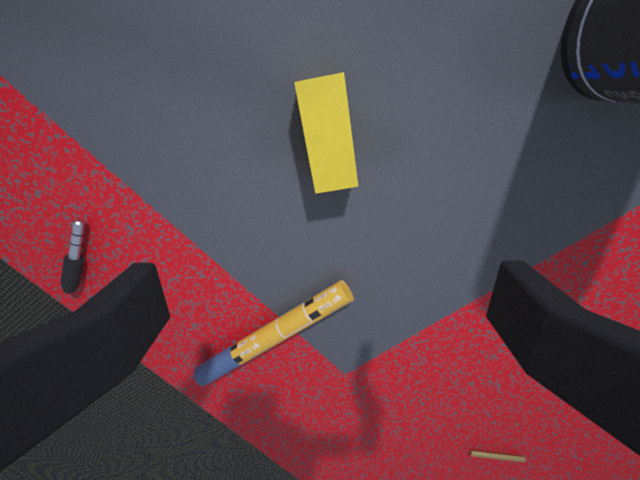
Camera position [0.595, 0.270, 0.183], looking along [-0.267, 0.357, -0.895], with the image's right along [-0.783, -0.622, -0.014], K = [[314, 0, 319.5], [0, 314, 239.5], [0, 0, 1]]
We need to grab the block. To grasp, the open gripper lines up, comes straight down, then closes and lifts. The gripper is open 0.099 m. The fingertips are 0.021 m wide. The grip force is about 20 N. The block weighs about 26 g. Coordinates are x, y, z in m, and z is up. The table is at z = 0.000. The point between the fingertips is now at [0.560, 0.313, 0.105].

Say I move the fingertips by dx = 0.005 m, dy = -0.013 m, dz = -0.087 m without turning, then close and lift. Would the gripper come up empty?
No.

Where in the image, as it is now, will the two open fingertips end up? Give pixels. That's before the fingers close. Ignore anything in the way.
[241, 174] and [428, 172]
